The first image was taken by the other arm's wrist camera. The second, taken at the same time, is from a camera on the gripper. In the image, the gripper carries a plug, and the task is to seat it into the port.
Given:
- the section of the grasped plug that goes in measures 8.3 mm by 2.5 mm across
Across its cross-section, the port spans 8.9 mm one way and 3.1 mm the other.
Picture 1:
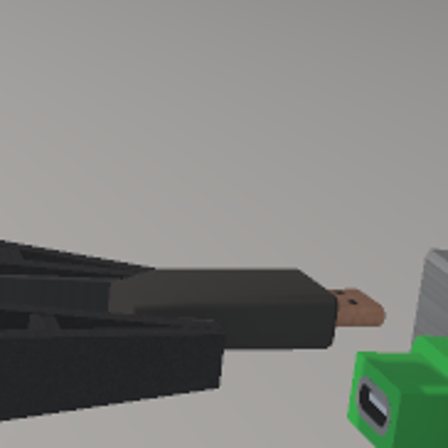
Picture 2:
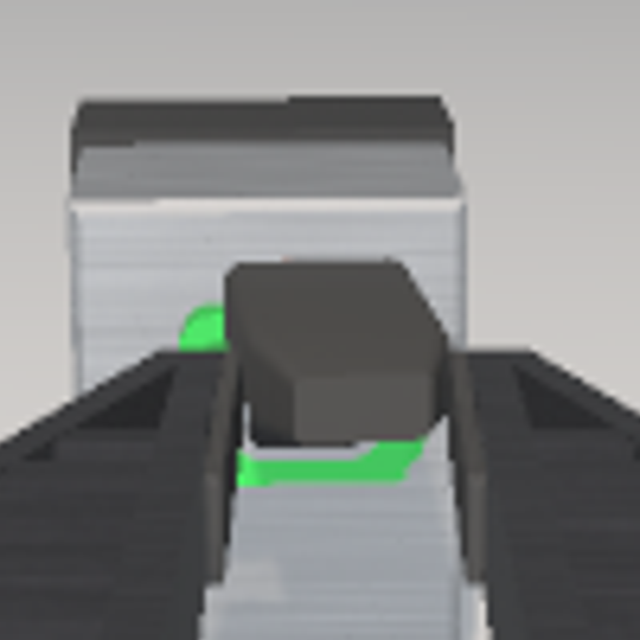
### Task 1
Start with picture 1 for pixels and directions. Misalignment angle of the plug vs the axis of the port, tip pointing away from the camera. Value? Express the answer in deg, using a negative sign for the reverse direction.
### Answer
5
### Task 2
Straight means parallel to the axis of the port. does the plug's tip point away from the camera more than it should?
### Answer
yes
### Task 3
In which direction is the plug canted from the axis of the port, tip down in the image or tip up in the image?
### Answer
up
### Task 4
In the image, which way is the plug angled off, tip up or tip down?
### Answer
Tip up
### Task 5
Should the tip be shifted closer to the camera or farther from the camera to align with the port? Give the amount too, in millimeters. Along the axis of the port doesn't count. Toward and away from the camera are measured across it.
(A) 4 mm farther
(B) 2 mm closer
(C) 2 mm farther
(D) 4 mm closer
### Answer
A
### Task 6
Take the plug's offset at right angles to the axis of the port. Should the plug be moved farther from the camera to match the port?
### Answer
Yes
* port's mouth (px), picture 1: (373, 405)
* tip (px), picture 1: (369, 307)
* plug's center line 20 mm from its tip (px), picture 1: (209, 308)
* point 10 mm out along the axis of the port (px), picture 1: (293, 405)
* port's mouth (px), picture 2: (306, 427)
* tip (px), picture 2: (303, 276)
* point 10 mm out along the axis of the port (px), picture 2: (311, 473)
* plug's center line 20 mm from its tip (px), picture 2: (340, 357)
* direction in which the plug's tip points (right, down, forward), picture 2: [-0.13, -0.28, 0.95]
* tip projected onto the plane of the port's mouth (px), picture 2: (302, 268)
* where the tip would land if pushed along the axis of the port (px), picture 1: (387, 307)
